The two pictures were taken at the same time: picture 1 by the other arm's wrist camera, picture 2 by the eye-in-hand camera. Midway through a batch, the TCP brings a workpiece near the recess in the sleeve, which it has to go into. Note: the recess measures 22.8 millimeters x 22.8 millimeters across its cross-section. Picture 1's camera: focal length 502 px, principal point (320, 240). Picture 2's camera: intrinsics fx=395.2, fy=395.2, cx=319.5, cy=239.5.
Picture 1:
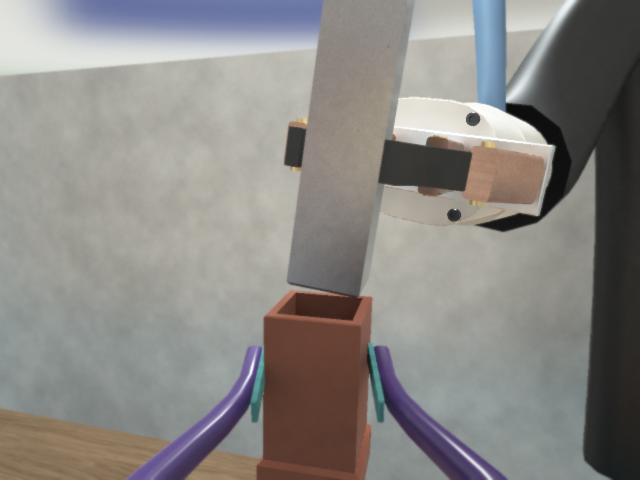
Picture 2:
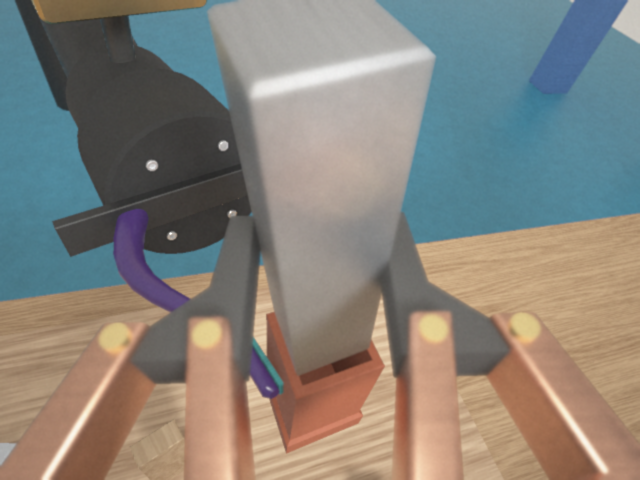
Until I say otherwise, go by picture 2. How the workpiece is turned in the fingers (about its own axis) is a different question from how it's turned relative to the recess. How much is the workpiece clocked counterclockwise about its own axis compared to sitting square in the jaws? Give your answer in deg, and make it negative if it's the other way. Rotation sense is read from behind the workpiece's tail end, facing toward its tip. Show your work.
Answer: Across its tip, its midline runs from (288, 341) to (350, 318)
Square in the fingers, that would run from (286, 330) to (353, 328)
So it's rolled about 20° counterclockwise
=> 20
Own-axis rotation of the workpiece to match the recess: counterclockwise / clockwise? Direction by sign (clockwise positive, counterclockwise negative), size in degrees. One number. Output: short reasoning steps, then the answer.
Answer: Across its tip, its midline runs from (288, 341) to (350, 318)
Matched to the recess, that would run from (288, 341) to (350, 317)
So it's rolled about 1° clockwise
=> -1
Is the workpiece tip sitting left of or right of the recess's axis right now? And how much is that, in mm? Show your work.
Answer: Tip at (319, 329), recess at (324, 338)
Gap along the axis ≈ 7.5 mm
Pushed straight in, it lands at (317, 340)
Its miss has a component of 5.9 px left
Scale that way ≈ 3.23 px/mm
Offset = 5.9 / 3.23 = 1.8 mm
=> Left, 1.8 mm
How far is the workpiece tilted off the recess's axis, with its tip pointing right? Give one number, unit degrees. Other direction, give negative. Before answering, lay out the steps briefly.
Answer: Tip at (319, 329)
50 mm back along its center line: (317, 219)
If it were straight, that would be at (344, 212)
The difference has a component of 25.0 px left
At about 5.1 px/mm, that's 25.0 / 5.1 = 4.9 mm
Its tail end leans asin(4.9 / 50) = 6° that way, so its tip points right
=> 6
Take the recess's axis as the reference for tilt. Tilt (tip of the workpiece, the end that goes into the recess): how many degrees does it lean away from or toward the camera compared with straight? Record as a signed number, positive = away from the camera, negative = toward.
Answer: 4°
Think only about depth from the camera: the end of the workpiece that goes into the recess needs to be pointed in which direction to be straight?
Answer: Toward the camera
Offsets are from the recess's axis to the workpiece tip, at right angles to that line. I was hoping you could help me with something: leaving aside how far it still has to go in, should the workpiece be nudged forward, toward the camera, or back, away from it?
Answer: back
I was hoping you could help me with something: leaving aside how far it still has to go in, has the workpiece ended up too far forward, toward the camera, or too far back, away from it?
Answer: forward
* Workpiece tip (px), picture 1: (329, 282)
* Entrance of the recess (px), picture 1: (321, 305)
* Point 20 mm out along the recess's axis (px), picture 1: (323, 242)
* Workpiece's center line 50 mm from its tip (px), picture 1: (354, 117)
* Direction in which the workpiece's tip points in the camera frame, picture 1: [-0.14, 0.97, 0.20]
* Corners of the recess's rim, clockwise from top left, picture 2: (277, 318), (342, 298), (372, 360), (302, 385)
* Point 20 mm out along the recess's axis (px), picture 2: (331, 305)
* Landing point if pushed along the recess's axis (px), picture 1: (328, 306)
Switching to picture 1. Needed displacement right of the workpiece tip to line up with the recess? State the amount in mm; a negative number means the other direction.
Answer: -2.2
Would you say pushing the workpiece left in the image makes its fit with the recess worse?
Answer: No
